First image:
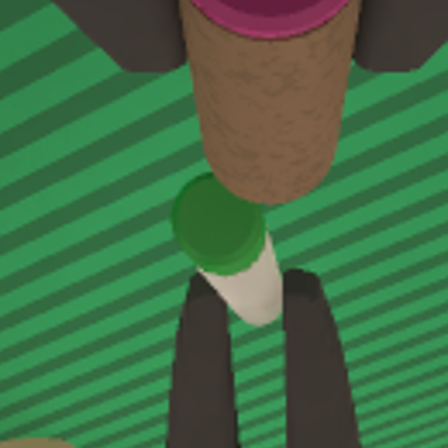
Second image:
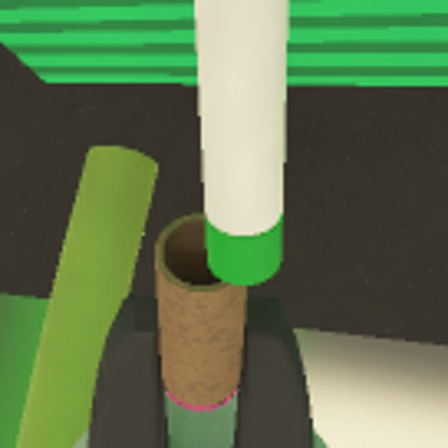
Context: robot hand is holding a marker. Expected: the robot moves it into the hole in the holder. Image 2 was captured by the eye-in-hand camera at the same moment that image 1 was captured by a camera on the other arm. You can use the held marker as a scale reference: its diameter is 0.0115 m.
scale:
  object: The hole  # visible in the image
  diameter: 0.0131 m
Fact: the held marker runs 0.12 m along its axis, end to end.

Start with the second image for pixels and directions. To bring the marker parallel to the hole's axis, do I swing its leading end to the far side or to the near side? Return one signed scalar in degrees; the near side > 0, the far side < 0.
-7
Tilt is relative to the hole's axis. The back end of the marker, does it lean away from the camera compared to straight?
Yes
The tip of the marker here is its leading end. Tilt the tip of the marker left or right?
Left
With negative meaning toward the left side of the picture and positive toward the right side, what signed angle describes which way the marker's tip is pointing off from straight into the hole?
+3°
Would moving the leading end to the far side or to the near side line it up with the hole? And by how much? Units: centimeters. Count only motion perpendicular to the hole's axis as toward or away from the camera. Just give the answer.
0.68 cm to the far side
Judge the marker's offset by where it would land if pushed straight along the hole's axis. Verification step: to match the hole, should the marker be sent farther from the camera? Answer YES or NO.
YES
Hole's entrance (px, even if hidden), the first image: x=269, y=137
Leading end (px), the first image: x=216, y=217
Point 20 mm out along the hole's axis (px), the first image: x=269, y=192
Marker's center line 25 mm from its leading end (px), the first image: x=231, y=247
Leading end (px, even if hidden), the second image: x=244, y=261
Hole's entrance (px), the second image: x=202, y=252
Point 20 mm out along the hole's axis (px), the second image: x=202, y=176
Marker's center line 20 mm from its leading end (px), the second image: x=243, y=167
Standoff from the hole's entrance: 0.80 cm
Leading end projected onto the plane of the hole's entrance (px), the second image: x=242, y=288
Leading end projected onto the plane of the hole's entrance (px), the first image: x=212, y=196
